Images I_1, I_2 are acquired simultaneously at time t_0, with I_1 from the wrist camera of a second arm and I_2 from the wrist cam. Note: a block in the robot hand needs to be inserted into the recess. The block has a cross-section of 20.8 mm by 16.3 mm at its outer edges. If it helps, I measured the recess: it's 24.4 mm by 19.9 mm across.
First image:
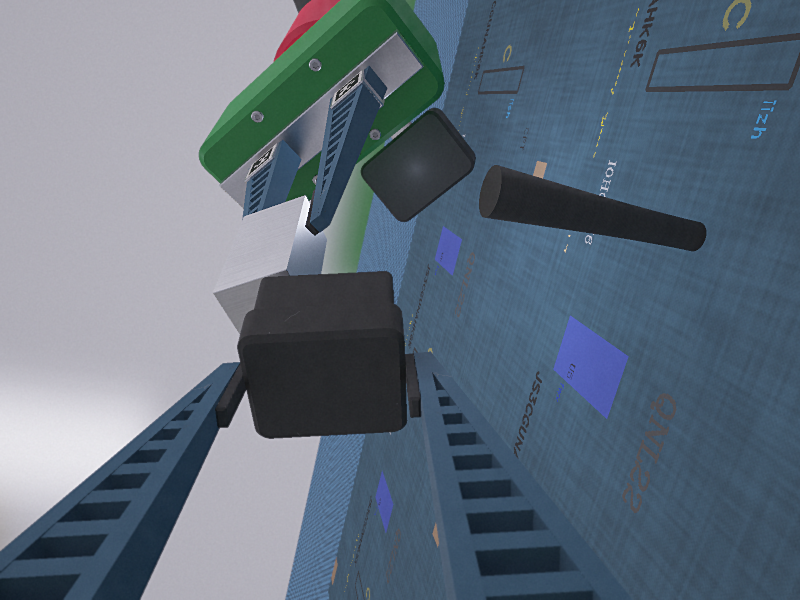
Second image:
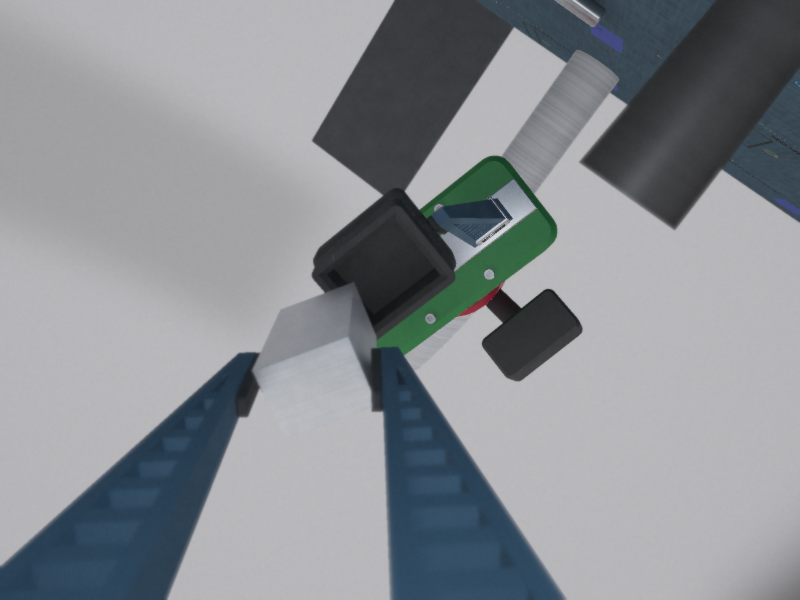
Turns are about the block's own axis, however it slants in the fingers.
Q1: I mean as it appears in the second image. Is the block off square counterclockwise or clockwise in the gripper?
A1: counterclockwise

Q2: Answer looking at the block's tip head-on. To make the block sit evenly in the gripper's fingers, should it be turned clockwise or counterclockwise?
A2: counterclockwise

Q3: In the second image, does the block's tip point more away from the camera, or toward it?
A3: away
